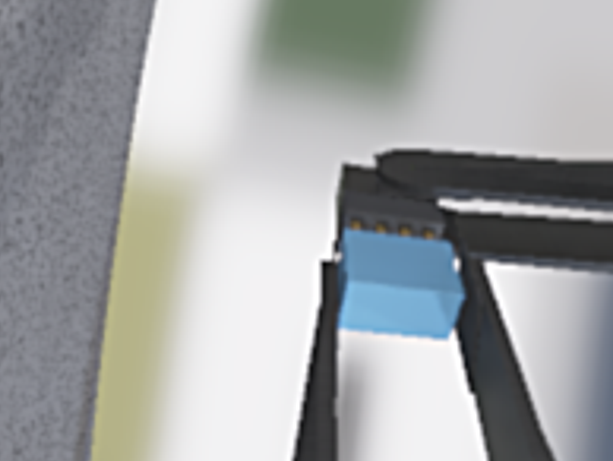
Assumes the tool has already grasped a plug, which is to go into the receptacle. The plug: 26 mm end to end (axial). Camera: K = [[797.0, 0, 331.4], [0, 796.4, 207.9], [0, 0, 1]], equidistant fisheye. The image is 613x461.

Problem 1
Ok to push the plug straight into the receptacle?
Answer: Yes. It's lined up and straight, so push it straight in.
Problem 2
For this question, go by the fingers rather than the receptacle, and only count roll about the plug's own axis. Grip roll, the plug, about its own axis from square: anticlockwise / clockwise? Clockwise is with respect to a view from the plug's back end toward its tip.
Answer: clockwise
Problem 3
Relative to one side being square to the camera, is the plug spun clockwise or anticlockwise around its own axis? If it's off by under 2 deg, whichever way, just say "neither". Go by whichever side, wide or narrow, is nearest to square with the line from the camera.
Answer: clockwise
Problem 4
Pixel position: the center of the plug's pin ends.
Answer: [389, 240]
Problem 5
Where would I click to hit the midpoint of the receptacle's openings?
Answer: [390, 239]
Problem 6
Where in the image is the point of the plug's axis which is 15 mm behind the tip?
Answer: [395, 280]
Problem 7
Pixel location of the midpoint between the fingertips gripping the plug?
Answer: [396, 283]
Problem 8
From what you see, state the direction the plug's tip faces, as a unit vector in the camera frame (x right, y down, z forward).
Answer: [-0.01, -0.48, 0.88]
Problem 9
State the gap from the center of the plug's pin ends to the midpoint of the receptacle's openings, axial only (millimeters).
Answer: 0 mm
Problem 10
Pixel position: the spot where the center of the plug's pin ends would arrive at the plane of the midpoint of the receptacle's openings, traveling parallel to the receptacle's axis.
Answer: [389, 240]
